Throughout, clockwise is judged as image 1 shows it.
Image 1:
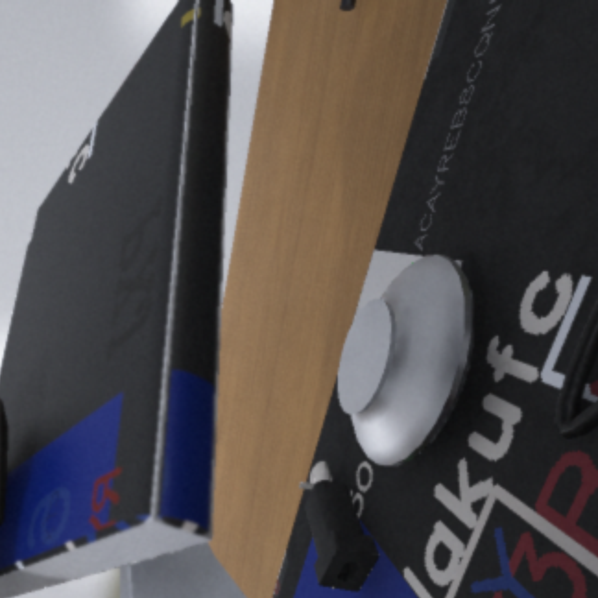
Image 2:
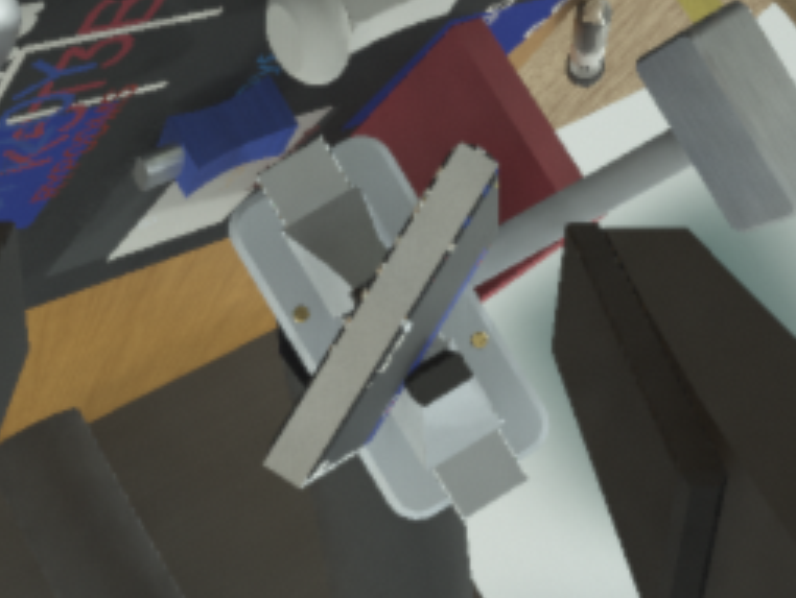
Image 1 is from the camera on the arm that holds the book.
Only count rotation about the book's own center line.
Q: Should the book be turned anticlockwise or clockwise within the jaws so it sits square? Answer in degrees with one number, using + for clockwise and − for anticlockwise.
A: -28
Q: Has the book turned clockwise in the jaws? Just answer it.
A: Yes
